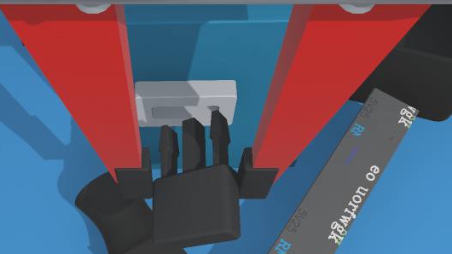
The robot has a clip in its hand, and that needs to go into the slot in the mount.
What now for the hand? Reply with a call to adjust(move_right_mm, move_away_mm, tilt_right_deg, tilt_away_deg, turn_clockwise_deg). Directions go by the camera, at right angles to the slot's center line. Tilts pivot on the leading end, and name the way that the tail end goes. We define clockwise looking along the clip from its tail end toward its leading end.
adjust(-2.8, 11.4, 1, -2, 30)
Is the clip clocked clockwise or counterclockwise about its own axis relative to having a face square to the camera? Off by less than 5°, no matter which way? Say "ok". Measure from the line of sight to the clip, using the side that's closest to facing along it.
counterclockwise
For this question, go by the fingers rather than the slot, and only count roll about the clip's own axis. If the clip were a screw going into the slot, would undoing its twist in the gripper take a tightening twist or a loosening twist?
It would take a tightening twist of 30 degrees.
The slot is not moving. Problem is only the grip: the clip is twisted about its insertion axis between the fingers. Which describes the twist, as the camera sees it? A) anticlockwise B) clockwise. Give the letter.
A
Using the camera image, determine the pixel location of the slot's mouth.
x=185, y=112
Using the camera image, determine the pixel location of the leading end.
x=193, y=123
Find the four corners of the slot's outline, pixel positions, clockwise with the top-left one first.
x=151, y=106, x=219, y=105, x=218, y=118, x=152, y=119
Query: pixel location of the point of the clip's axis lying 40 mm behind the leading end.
x=195, y=234
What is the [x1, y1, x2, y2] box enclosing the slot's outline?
[151, 105, 219, 119]
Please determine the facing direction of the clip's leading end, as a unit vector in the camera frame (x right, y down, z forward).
[0.00, -0.94, 0.34]
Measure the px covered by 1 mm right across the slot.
2.7
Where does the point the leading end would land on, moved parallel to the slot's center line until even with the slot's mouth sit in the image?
x=192, y=94
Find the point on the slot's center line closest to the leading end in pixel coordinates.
x=186, y=140
